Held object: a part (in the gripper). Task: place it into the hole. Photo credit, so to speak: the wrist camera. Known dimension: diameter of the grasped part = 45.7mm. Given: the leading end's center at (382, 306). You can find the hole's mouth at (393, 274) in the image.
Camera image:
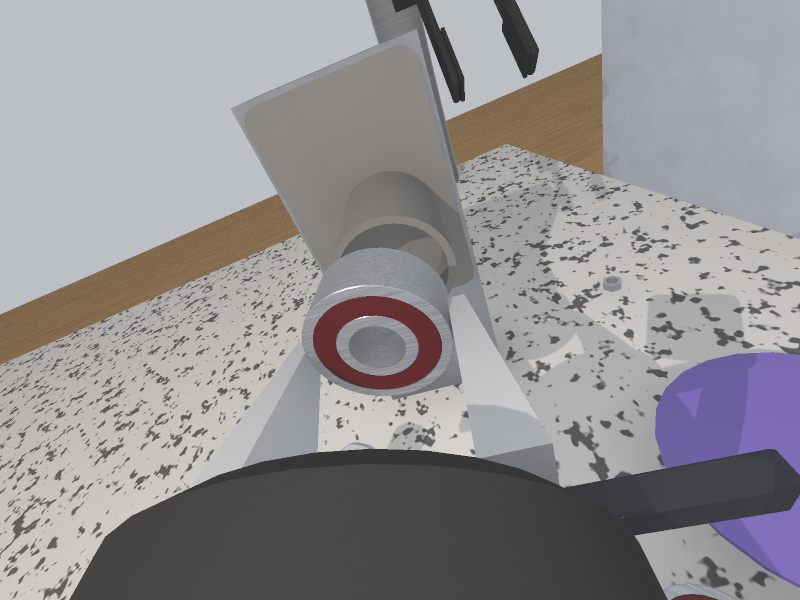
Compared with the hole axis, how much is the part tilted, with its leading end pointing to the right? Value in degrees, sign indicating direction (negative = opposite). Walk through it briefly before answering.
Leading end at (382, 306)
20 mm back along its center line: (377, 346)
If it were straight, that would be at (382, 346)
The difference has a component of 5.0 px to the left
At about 3.32 px/mm, that's 5.0 / 3.32 = 1.5 mm
Its tail end leans asin(1.5 / 20) = 4° that way, so its leading end points to the right
Answer: +4

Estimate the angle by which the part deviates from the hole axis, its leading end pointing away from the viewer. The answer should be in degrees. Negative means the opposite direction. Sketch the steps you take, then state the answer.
Leading end at (382, 306)
20 mm back along its center line: (377, 346)
If it were straight, that would be at (382, 346)
The difference has a component of 0.8 px away from the viewer
At about 2.44 px/mm, that's 0.8 / 2.44 = 0.3 mm
Its tail end leans asin(0.3 / 20) = 1° that way, so its leading end points toward the viewer
Answer: -1

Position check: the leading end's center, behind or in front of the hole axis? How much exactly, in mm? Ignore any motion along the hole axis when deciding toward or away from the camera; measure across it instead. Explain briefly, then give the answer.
Leading end at (382, 306), hole at (393, 274)
Gap along the axis ≈ 30.2 mm
Pushed straight in, it lands at (383, 262)
Its miss has a component of 12.6 px toward the viewer
Scale that way ≈ 2.06 px/mm
Offset = 12.6 / 2.06 = 6.1 mm
Answer: 6.1 mm in front

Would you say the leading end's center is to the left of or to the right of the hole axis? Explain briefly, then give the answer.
Leading end at (382, 306), hole at (393, 274)
Gap along the axis ≈ 30.2 mm
Pushed straight in, it lands at (383, 262)
Its miss has a component of 10.2 px to the left
Scale that way ≈ 2.39 px/mm
Offset = 10.2 / 2.39 = 4.3 mm
Answer: left

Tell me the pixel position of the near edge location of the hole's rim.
(393, 223)

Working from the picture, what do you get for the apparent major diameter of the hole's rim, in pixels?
110

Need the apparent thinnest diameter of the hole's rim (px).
93

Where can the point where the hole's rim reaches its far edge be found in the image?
(393, 317)

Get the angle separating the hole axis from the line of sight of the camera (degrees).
32

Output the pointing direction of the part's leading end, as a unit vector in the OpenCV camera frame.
[0.05, -0.60, 0.80]

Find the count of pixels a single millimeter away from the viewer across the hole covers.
2.0
